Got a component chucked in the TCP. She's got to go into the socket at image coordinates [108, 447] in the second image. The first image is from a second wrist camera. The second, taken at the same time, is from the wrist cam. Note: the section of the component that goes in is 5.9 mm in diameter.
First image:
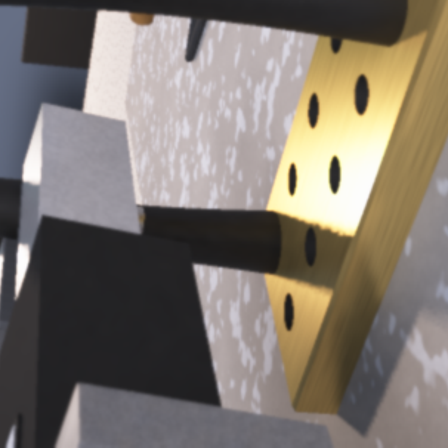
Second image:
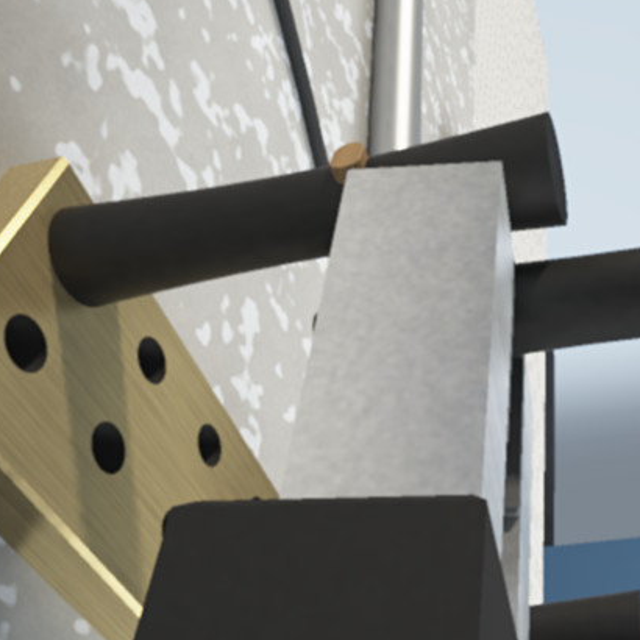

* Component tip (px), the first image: [140, 223]
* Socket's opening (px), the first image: [310, 246]
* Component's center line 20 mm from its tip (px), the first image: [34, 211]
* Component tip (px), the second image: [321, 335]
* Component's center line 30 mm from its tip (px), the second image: [570, 302]
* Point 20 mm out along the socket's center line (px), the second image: [256, 427]
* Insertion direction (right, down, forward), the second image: [-0.97, 0.12, 0.20]
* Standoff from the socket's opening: 29 mm
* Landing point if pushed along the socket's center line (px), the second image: [105, 369]
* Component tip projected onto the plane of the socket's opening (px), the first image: [293, 236]
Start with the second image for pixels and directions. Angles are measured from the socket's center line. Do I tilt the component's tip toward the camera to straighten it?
No.
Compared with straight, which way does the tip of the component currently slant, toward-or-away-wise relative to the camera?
Toward the camera
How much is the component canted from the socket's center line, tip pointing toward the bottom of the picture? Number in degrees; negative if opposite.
-1
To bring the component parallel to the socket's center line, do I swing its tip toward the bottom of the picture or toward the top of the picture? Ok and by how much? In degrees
Down, 1°
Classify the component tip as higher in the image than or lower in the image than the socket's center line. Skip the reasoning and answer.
Higher
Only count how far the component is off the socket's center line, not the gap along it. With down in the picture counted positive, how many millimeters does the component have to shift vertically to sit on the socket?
10 mm
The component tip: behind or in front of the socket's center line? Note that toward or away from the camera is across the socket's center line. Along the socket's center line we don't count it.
Behind
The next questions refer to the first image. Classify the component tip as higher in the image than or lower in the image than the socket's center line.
Higher
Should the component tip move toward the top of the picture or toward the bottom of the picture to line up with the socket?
Down
